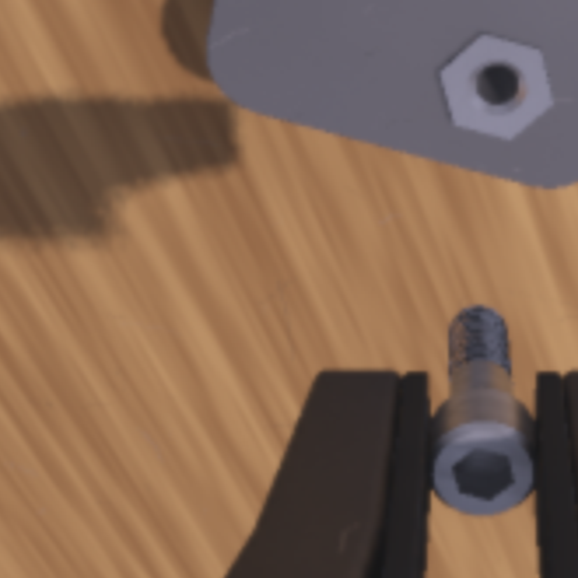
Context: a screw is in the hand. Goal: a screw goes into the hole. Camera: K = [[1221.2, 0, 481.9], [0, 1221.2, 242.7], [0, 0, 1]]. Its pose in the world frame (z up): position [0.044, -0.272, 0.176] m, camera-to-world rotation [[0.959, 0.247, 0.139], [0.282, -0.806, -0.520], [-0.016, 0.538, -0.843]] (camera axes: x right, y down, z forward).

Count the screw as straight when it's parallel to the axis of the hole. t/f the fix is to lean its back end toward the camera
false
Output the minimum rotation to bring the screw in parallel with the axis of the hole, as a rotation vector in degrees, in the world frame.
[8, 0, 0]
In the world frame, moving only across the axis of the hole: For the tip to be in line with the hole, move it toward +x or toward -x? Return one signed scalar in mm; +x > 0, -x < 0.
2
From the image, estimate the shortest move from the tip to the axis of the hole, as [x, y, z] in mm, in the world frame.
[1.8, -0.8, 0.0]
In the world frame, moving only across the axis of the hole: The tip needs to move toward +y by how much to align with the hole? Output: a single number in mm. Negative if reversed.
-1
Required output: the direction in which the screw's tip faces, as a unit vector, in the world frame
[0.00, -0.15, -0.99]
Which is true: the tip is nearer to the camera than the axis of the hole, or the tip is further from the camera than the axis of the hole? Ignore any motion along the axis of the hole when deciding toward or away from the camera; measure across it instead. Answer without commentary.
nearer
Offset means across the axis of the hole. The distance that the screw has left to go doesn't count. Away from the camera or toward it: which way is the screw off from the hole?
toward
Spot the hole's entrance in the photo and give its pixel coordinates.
(496, 88)
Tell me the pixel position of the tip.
(478, 330)
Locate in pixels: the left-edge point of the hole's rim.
(474, 87)
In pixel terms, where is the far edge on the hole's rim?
(496, 108)
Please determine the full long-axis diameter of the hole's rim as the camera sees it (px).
44
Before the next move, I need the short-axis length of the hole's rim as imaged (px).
40
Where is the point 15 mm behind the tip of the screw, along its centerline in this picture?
(481, 411)
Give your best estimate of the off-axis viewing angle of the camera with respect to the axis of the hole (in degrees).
25
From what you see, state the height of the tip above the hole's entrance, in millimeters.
59
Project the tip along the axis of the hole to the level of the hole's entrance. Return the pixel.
(486, 79)
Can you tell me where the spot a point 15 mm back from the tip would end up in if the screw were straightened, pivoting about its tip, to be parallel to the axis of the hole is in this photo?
(474, 431)
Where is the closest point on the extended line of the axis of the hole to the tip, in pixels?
(493, 340)
